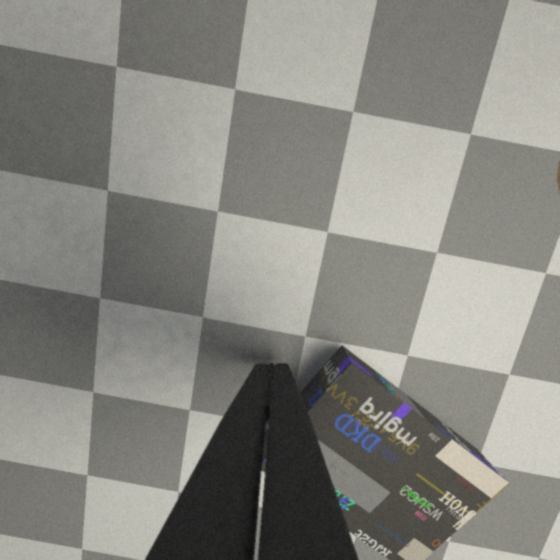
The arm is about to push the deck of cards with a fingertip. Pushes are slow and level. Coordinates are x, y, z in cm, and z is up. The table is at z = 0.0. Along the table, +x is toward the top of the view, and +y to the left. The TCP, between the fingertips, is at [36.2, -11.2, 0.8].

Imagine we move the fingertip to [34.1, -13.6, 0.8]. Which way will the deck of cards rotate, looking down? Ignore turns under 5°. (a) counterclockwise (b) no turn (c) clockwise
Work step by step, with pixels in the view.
The push goes from [271, 369] to [320, 409].
In the view, it goes mostly right.
The center of mass is at [375, 457].
The push's line passes through the center of mass.
Pushing right, through the center of mass, slides it with almost no turn.
Answer: b

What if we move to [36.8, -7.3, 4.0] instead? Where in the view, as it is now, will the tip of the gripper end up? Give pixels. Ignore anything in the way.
[157, 398]

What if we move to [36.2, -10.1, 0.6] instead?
[249, 366]
